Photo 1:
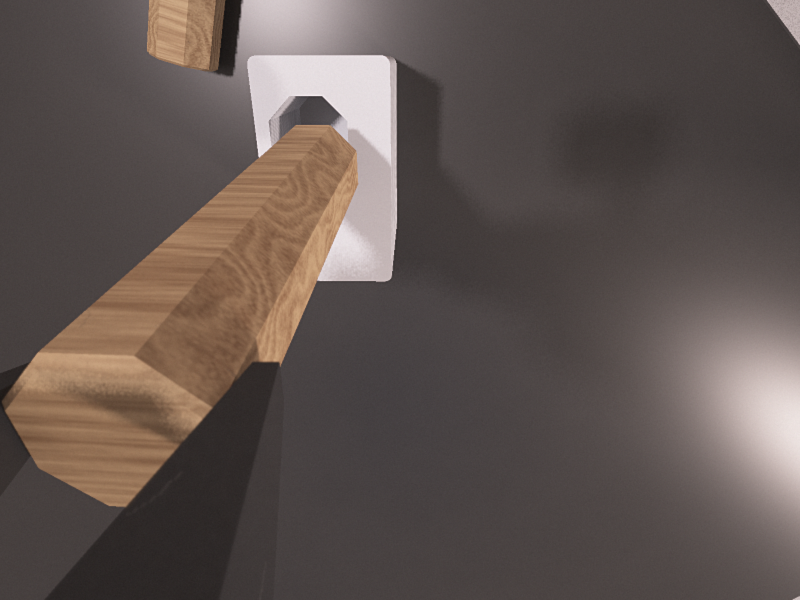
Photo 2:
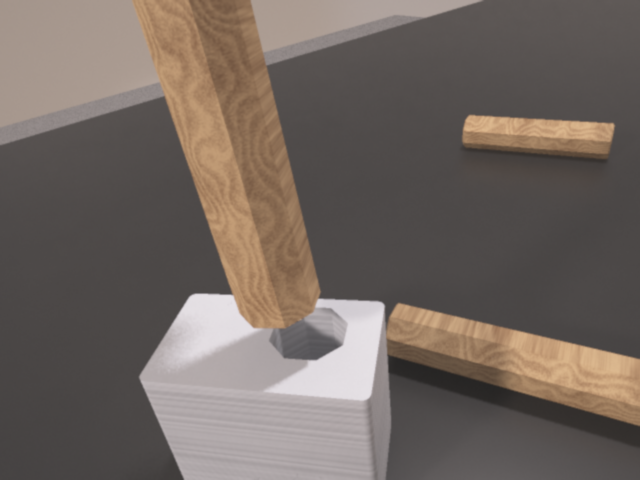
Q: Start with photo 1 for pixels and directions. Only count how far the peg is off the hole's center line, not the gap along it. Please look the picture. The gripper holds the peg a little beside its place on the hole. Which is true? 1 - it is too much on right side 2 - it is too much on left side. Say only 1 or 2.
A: 1

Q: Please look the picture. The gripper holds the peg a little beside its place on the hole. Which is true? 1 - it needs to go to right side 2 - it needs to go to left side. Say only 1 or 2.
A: 2

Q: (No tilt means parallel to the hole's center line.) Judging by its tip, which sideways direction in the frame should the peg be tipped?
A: Left

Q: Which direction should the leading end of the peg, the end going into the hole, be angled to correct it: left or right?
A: left

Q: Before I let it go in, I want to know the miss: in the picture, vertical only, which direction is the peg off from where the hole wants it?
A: Down

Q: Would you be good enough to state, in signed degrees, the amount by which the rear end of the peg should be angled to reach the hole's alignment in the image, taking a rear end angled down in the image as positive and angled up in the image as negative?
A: -5°

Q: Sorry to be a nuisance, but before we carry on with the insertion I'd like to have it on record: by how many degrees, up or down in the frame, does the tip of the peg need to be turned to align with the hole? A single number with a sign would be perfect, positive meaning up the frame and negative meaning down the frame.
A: -5°
